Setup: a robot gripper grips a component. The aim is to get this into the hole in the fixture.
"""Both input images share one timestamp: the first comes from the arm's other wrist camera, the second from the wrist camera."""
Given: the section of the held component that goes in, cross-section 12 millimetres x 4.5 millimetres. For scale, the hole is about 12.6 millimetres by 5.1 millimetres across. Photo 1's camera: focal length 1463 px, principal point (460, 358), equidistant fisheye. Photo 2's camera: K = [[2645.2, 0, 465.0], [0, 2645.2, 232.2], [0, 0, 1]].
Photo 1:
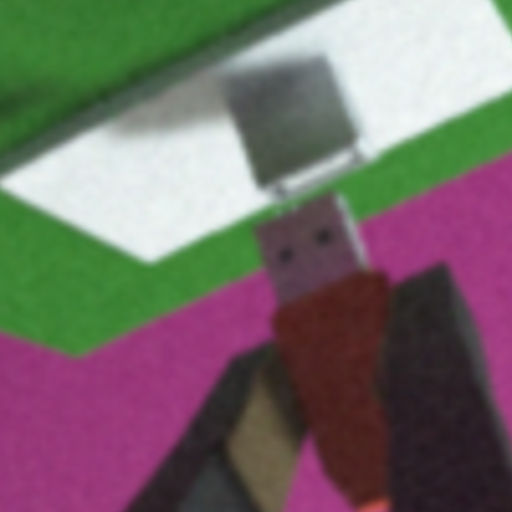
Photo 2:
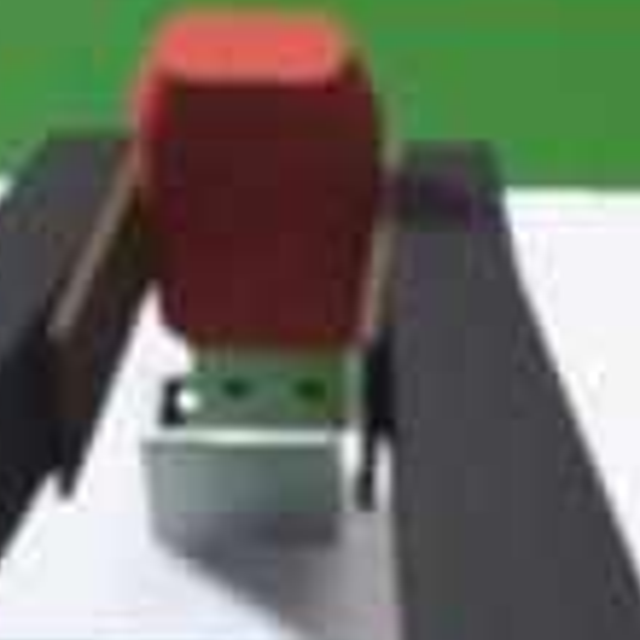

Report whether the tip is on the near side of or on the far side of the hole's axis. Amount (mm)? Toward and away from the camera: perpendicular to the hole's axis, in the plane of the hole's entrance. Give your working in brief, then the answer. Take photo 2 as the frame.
Photo 2: tip at (278, 408), hole at (240, 404)
Photo 1: tip at (297, 211), hole at (318, 174)
Let g be the gap along the axis, d the offset away from photo 2's camera, and s the offset to the right in photo 2
s ≈ 2.9 mm
In photo 2 it looks -0.6 mm out along the axis: 0.58 g + 0.81 d - 0.01 s = -0.6
In photo 1 it looks 3.5 mm out along the axis: 0.92 g + 0.37 d + 0.14 s = 3.5
Solving: g = 5.1 mm, d = -4.4 mm
So: 4.4 mm to the near side
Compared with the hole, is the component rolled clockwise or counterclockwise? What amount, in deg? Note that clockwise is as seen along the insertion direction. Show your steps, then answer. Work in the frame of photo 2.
Across its tip, its midline runs from (198, 405) to (358, 411)
Matched to the hole, that would run from (198, 406) to (358, 410)
So it's rolled about 1° clockwise
So: 1 deg clockwise
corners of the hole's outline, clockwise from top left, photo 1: (269, 189), (354, 148), (366, 160), (283, 200)
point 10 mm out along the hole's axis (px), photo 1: (342, 241)
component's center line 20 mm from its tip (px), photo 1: (348, 351)
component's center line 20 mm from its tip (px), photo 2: (266, 241)
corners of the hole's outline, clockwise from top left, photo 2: (162, 375), (323, 379), (319, 433), (156, 429)
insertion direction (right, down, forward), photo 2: [-0.01, 0.63, 0.78]
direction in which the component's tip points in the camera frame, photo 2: [-0.01, 0.63, 0.78]
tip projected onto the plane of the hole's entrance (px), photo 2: (281, 446)
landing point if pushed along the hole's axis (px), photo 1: (284, 177)
